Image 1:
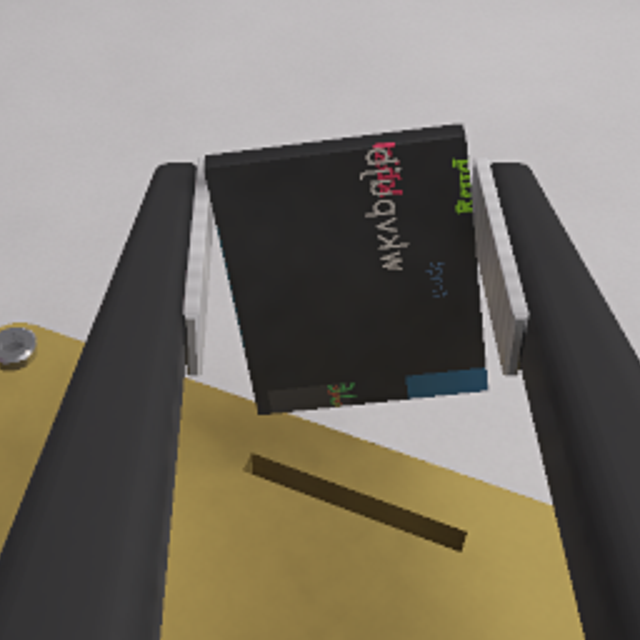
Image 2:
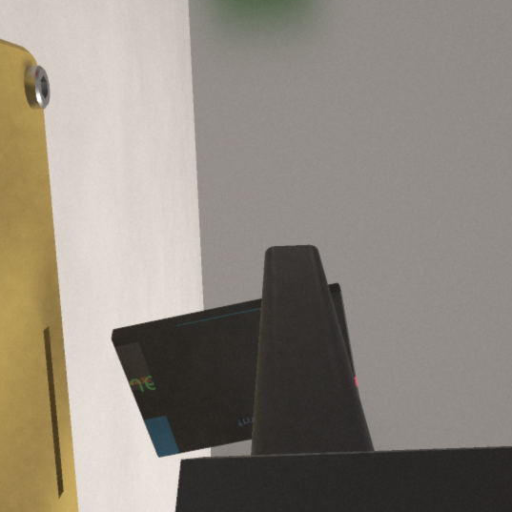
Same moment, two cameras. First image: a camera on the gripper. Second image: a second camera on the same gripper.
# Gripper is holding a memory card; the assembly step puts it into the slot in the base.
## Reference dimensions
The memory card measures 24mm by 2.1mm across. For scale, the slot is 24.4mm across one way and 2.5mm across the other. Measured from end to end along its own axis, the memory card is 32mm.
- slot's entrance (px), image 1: (351, 500)
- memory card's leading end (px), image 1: (372, 397)
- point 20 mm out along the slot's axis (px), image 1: (359, 370)
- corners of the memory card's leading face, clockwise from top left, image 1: (259, 401), (485, 377), (488, 392), (258, 417)
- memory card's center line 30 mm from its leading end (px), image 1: (335, 162)
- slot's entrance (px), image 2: (53, 413)
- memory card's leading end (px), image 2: (135, 396)
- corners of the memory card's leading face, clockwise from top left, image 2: (111, 329), (158, 447), (157, 458), (110, 338)
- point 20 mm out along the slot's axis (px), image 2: (197, 407)
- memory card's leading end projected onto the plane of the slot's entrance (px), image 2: (63, 399)
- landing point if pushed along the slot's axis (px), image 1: (367, 462)

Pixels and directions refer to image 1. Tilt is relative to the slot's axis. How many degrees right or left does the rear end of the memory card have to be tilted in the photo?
9.2° right.

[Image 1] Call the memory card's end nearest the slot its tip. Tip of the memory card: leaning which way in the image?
Right

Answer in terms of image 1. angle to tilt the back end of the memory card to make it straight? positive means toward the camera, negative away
+2.6°

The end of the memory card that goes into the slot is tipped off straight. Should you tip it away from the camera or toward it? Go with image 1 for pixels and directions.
away

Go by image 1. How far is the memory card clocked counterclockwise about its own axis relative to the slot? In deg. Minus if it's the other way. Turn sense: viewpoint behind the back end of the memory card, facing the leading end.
23.0

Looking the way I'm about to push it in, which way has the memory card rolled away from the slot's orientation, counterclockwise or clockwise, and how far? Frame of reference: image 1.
Counterclockwise, 23.0°.

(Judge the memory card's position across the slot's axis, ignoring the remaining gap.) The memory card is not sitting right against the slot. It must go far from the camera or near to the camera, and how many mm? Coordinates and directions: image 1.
Near to the camera, by 5 mm.

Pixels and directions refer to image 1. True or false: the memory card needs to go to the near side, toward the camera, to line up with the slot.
True

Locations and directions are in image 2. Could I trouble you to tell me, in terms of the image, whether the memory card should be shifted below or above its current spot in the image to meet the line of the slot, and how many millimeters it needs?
Below, 2 mm

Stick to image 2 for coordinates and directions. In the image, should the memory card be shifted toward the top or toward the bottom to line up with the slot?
Toward the bottom

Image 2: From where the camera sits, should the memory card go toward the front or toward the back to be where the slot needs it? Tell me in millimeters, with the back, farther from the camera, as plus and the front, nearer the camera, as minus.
-5 mm

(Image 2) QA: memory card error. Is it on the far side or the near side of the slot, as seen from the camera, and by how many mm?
Far side, 5 mm
